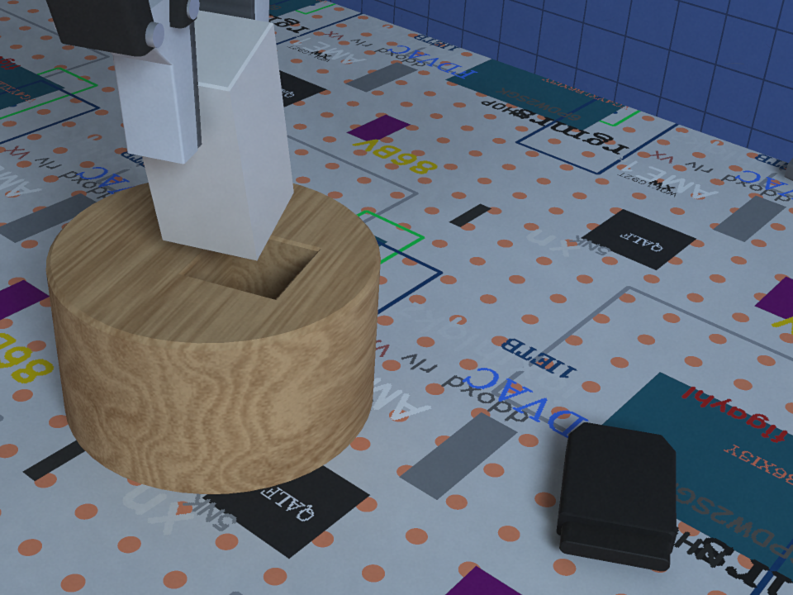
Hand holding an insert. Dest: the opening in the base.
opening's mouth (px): (251, 260)
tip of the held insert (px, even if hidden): (229, 217)
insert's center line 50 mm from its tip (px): (199, 51)
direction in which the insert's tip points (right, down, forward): [0.02, 0.67, 0.75]
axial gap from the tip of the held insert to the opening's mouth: 10.5 mm
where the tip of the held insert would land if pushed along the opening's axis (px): (230, 253)
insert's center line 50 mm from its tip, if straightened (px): (224, 24)
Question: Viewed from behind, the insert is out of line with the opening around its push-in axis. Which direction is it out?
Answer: Counterclockwise
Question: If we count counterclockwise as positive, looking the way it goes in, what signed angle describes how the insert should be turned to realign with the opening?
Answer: -4°
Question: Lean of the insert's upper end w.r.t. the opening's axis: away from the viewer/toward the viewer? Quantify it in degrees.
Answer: toward, 14°
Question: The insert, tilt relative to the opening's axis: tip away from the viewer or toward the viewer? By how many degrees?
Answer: away, 14°
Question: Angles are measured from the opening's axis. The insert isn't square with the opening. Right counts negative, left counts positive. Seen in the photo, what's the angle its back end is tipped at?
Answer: 6°
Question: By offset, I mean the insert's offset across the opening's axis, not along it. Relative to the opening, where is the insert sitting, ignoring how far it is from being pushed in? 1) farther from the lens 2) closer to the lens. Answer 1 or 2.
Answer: 1
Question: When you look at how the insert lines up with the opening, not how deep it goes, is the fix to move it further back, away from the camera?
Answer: No
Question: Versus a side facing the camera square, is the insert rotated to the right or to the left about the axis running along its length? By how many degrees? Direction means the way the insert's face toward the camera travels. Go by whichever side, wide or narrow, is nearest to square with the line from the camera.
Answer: left, 30°
